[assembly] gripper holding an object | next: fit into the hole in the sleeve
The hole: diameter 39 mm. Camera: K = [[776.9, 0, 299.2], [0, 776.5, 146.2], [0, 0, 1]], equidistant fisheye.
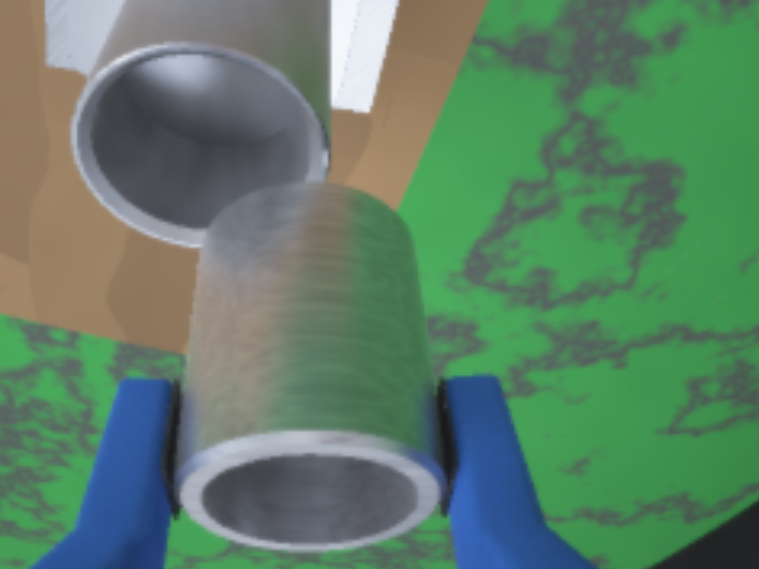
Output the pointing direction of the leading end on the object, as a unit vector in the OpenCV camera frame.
[0.00, -0.62, 0.78]
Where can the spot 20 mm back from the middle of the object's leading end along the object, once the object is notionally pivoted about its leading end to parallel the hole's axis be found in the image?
[304, 353]
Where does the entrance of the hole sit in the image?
[197, 157]
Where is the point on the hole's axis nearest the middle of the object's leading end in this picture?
[191, 185]
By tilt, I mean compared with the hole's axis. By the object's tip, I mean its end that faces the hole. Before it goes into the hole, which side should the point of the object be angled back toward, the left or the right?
It should be angled back toward the right.
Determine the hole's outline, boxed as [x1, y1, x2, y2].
[88, 61, 311, 237]
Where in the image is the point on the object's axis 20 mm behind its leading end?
[308, 353]
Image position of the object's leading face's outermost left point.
[200, 253]
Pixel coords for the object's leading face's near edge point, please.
[323, 182]
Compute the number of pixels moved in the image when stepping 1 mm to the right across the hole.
5.8
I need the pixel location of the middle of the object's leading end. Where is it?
[308, 262]
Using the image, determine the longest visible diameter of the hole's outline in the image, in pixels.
225
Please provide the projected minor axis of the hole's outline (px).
173
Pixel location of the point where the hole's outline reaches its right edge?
[310, 171]
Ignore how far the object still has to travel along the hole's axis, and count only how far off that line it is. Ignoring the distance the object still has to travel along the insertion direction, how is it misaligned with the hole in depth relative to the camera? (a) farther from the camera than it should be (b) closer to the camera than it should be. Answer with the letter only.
a
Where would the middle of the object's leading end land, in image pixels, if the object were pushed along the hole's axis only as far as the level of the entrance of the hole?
[309, 234]
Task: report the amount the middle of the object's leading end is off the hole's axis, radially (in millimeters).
26.1
